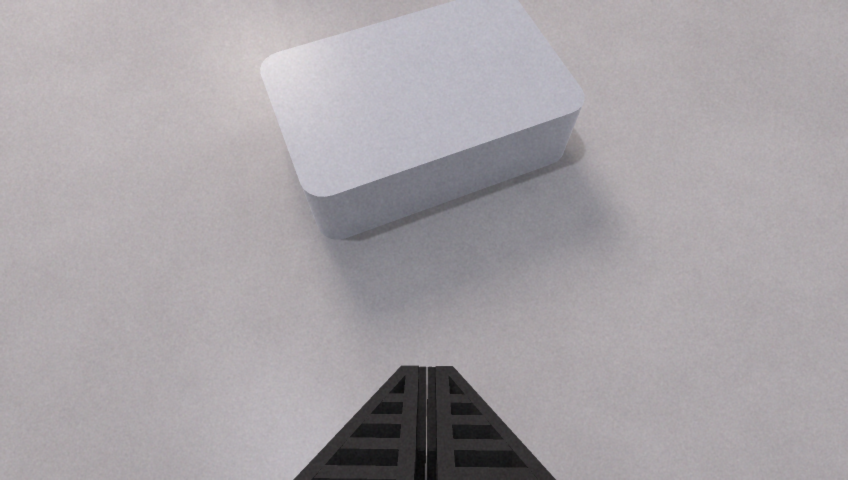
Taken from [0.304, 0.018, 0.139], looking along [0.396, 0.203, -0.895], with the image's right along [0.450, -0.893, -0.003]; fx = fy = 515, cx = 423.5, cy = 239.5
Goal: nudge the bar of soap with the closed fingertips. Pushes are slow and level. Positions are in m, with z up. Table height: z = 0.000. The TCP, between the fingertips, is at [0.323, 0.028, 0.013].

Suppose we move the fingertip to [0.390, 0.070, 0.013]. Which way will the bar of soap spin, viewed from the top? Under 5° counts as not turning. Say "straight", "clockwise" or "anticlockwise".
clockwise

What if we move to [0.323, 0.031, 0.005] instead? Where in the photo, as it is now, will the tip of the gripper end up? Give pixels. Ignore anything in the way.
[416, 392]
